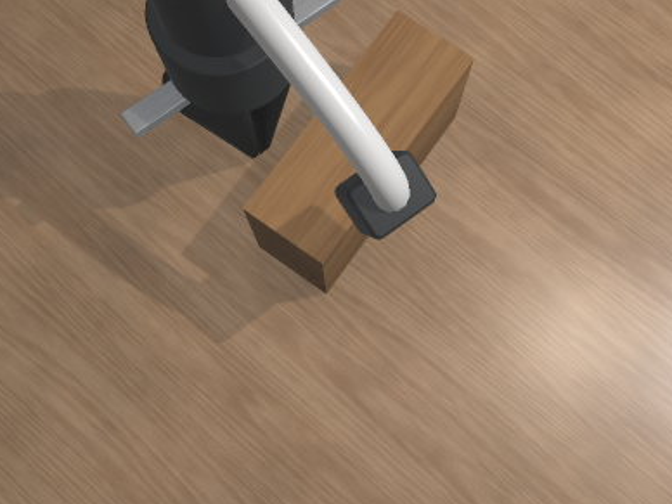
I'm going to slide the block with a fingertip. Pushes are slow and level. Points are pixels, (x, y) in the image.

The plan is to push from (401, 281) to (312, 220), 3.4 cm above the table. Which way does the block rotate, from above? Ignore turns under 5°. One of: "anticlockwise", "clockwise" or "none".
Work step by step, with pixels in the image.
In the image, it goes mostly left.
The center of mass is at (360, 158).
The push's line passes below the center of mass.
Pushing left, below the center of mass, turns it clockwise.
Answer: clockwise
